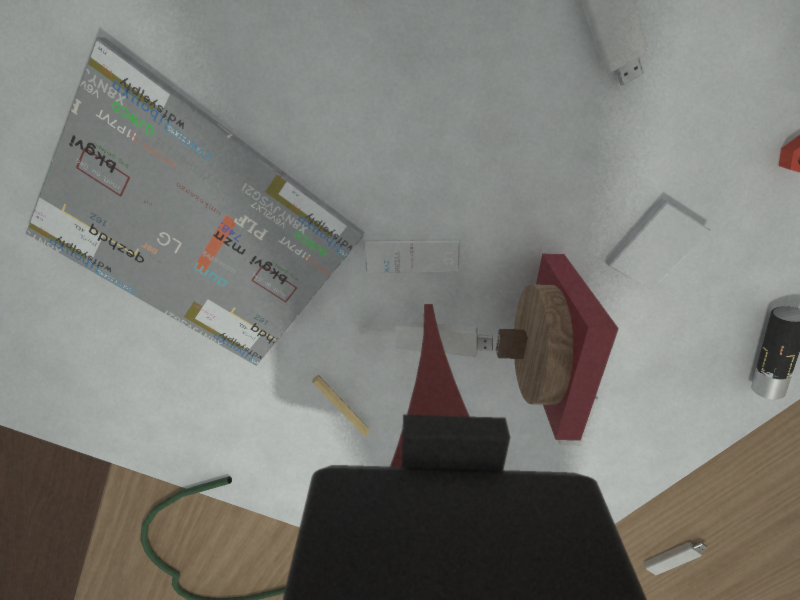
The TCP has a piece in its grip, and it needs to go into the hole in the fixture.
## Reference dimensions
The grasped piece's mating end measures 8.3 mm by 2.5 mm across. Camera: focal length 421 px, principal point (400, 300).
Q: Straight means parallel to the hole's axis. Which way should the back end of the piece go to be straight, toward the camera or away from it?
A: Toward the camera, by 15°.
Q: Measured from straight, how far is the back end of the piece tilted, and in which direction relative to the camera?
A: 15°, away from the camera
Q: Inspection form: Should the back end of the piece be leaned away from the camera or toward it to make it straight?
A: The back end should be leaned 15° toward the camera.
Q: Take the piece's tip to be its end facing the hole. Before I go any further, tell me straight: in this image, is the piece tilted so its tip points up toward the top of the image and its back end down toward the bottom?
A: No
